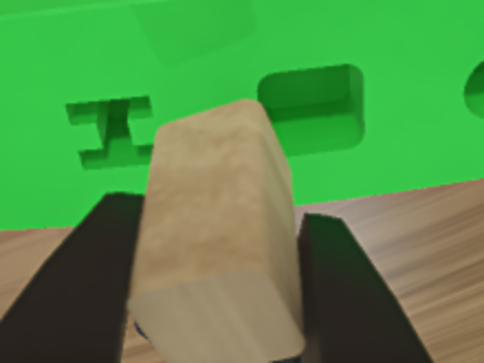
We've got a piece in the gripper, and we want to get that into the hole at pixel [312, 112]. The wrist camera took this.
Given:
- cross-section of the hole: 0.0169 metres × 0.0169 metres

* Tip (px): (224, 155)
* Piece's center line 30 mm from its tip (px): (218, 320)
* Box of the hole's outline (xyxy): [254, 61, 364, 159]
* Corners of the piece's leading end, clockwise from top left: (149, 128), (257, 94), (295, 180), (194, 209)
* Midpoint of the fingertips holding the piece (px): (221, 222)
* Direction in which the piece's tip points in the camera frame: [0.03, -0.43, 0.90]
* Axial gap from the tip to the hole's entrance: 13.3 mm
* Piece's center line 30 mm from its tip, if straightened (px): (232, 325)
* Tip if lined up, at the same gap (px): (324, 166)
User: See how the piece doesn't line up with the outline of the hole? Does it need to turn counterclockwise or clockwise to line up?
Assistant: clockwise
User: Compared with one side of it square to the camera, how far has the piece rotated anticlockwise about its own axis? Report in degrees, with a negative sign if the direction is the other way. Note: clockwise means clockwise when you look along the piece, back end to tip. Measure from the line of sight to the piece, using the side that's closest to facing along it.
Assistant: +23.2
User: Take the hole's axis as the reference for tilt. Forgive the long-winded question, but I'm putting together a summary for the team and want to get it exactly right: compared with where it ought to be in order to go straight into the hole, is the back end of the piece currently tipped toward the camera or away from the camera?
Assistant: Toward
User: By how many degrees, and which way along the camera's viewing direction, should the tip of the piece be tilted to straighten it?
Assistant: 2.0° toward the camera
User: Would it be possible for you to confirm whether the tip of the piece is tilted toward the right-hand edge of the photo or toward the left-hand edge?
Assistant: It is tilted toward the right-hand edge.
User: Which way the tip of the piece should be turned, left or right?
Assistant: It should be turned to the left.
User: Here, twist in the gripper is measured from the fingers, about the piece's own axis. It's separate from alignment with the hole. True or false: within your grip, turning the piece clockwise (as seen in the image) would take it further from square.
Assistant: False
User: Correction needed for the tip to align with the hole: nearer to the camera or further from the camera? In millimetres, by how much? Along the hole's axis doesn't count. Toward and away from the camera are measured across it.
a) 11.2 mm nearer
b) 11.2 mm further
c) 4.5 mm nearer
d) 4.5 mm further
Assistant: d
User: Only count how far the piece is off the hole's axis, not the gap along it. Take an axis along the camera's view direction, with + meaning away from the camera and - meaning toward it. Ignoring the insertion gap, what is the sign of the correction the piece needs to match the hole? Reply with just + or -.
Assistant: +
